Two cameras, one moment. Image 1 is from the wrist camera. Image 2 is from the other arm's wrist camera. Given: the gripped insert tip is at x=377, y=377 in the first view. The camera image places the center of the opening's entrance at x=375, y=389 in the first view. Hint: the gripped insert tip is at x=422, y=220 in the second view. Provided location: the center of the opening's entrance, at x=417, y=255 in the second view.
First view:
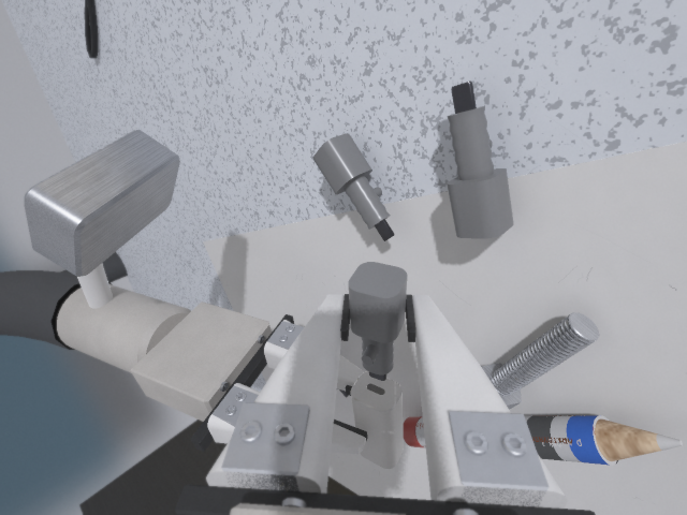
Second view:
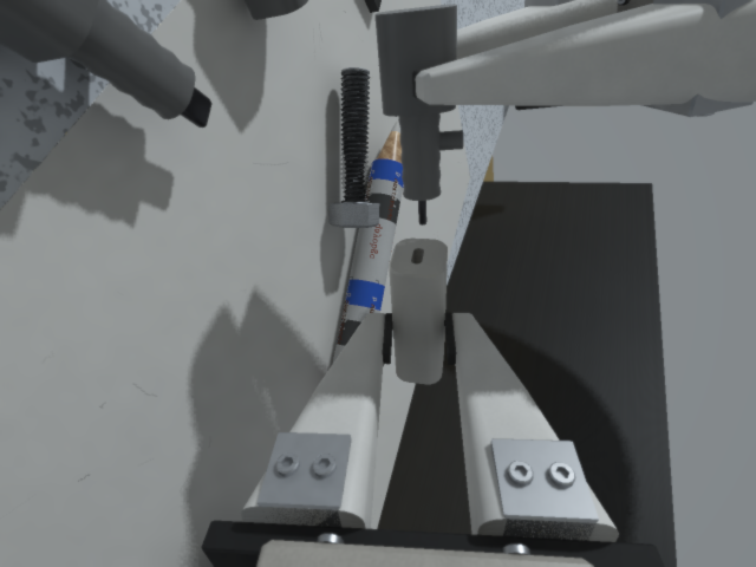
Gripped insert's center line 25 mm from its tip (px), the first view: x=377, y=336
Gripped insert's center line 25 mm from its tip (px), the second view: x=419, y=135
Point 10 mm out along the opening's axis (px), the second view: x=417, y=228
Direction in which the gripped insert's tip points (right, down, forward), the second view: [0.10, 0.82, 0.56]
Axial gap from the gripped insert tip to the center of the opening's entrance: 11.5 mm
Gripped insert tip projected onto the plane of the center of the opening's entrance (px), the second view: x=423, y=252
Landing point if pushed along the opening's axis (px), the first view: x=378, y=393
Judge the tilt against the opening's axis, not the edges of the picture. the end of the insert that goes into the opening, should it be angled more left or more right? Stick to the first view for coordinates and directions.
right
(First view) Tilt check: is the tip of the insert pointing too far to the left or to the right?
left
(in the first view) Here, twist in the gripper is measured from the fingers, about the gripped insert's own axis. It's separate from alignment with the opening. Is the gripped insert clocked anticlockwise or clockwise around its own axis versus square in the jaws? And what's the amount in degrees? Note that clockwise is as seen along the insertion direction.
Clockwise, 20°
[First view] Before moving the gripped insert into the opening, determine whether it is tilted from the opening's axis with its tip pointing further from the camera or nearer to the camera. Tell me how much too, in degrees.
0°
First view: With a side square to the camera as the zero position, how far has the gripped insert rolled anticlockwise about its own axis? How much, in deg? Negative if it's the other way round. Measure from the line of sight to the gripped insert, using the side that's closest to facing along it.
-20
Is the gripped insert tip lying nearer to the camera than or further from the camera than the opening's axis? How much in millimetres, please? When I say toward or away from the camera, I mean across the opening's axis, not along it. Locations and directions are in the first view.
Nearer, 2.4 mm
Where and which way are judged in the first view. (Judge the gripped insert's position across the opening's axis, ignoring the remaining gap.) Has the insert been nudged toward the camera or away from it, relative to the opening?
Toward it
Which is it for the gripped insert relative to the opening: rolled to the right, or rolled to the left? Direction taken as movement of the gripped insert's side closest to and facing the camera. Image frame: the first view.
Right
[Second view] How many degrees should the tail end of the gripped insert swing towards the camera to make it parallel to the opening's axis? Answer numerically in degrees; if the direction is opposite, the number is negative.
2
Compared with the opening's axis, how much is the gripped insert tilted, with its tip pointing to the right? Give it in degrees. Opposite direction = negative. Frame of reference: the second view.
1
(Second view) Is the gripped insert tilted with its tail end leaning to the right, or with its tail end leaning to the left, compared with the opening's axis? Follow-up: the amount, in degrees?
Left, 1°
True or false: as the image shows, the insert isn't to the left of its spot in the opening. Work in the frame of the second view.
True
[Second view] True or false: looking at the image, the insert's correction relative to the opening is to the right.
False
